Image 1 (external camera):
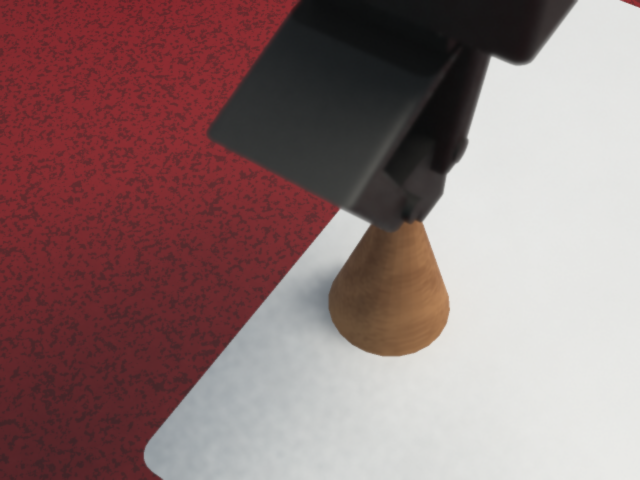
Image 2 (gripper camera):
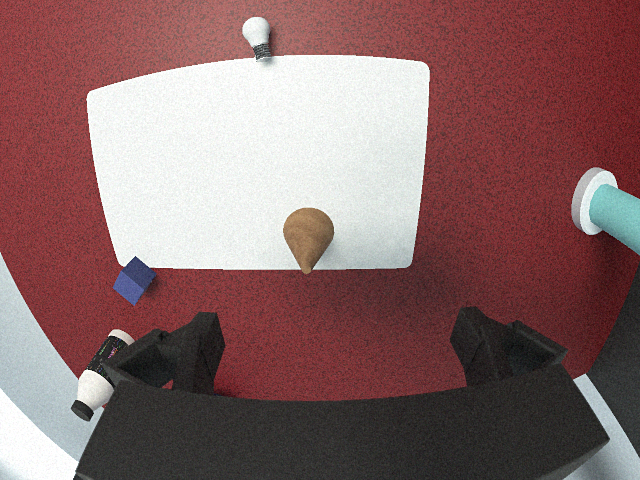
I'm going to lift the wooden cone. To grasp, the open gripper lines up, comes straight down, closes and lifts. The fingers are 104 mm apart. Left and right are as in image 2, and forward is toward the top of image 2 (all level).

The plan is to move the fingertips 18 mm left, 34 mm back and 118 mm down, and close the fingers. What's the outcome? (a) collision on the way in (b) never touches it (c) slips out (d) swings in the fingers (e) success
e

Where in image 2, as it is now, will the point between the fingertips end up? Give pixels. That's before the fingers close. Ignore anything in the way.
(307, 262)

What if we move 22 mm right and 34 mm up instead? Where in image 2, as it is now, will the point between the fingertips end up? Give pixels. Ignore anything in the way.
(411, 393)

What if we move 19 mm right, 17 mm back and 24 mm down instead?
(372, 322)

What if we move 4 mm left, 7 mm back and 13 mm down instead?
(330, 324)

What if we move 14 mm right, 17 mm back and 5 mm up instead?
(372, 364)

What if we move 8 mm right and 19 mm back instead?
(355, 360)

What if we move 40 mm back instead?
(337, 387)

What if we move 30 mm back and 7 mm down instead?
(337, 365)

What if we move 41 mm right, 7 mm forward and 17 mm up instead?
(449, 341)
